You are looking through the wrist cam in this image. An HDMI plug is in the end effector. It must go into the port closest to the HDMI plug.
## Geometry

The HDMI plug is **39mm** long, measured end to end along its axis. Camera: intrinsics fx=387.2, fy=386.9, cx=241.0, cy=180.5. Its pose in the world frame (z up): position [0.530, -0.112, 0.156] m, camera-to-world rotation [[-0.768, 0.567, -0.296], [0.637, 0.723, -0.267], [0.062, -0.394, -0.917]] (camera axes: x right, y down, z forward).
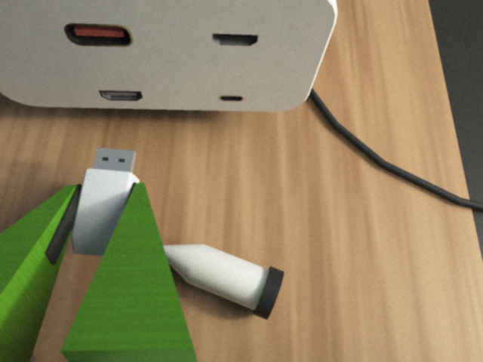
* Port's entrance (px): [121, 95]
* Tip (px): [117, 150]
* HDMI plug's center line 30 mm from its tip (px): [102, 230]
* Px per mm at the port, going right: 2.7
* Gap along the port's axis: 22.3 mm
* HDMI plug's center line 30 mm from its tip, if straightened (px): [108, 228]
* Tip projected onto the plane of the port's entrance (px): [124, 101]
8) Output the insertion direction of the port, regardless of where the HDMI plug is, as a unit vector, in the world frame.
[-0.63, -0.78, 0.00]
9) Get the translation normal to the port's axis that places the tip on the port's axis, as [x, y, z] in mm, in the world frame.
[0.1, -0.1, 3.5]
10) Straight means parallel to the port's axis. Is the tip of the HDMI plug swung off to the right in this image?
Yes.
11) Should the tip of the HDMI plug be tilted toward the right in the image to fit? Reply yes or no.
no
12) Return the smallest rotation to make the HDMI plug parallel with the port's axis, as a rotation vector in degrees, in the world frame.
[7, -5, 6]
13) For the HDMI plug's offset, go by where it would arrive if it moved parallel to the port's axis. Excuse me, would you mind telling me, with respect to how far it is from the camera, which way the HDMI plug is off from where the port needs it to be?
Too far from the camera
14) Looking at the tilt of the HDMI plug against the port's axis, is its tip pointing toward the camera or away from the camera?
Toward
